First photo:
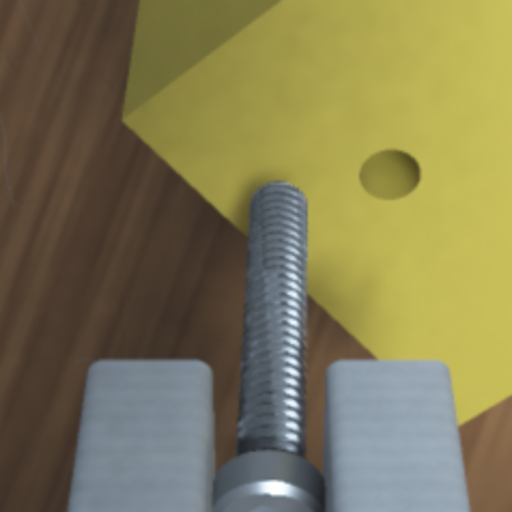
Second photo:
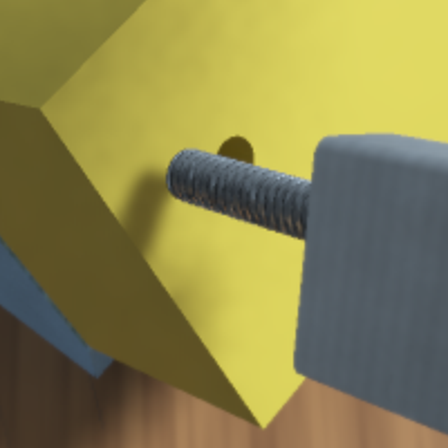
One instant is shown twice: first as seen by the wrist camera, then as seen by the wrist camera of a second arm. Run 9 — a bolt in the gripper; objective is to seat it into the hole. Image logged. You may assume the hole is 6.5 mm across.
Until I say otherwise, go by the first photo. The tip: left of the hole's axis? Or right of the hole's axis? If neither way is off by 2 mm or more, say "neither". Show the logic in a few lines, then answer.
Tip at (278, 202), hole at (390, 175)
Gap along the axis ≈ 4.9 mm
Pushed straight in, it lands at (278, 175)
Its miss has a component of 111.3 px left
Scale that way ≈ 9.57 px/mm
Offset = 111.3 / 9.57 = 11.6 mm
=> left
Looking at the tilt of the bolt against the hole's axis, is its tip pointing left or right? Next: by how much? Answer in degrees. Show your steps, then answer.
Tip at (278, 202)
30 mm back along its center line: (272, 413)
If it were straight, that would be at (280, 407)
The difference has a component of 9.4 px left
At about 11.66 px/mm, that's 9.4 / 11.66 = 0.8 mm
Its rear end leans asin(0.8 / 30) = 2° that way, so its tip points right
=> 2 degrees right
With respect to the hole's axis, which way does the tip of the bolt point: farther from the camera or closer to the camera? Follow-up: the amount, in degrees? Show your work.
Tip at (278, 202)
30 mm back along its center line: (272, 413)
If it were straight, that would be at (280, 407)
The difference has a component of 6.0 px farther from the camera
At about 8.63 px/mm, that's 6.0 / 8.63 = 0.7 mm
Its rear end leans asin(0.7 / 30) = 1° that way, so its tip points closer to the camera
=> 1 degree closer
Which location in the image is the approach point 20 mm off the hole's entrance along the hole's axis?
(404, 296)
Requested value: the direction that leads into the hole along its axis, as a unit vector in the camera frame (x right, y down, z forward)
[0.00, -0.55, 0.84]
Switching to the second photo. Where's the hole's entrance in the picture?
(234, 163)
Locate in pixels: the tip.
(185, 174)
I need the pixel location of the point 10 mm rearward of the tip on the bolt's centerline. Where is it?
(244, 191)
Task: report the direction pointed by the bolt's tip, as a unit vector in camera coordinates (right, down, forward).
[-0.60, -0.32, 0.73]
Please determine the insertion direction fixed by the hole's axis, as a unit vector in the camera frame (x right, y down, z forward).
[-0.62, -0.29, 0.73]
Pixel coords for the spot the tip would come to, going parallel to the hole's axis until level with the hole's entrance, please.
(158, 167)
